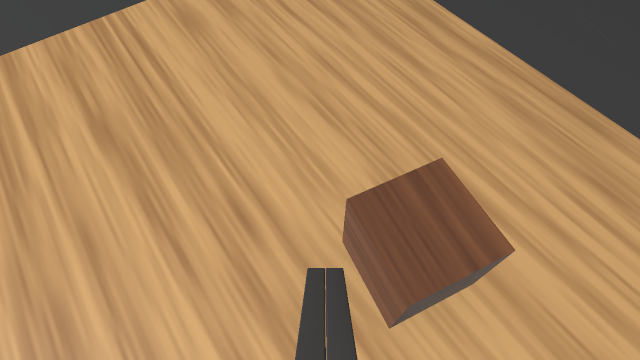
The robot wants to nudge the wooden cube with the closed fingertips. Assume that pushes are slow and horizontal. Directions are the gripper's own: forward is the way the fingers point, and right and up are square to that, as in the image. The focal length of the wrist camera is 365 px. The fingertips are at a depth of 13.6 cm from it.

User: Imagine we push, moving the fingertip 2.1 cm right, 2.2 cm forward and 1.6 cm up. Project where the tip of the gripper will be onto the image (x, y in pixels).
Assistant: (376, 219)

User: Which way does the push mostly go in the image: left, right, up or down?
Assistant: up

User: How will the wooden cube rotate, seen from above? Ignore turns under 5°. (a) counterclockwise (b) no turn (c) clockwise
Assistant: c

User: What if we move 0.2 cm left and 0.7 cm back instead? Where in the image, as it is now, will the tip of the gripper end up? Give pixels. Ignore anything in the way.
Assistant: (319, 299)

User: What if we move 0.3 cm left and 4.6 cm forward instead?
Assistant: (319, 224)

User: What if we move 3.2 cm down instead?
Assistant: (326, 349)

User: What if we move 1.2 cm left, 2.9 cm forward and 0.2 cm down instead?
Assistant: (299, 247)

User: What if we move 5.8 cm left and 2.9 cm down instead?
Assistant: (184, 345)

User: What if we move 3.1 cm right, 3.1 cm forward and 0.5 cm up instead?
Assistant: (395, 230)
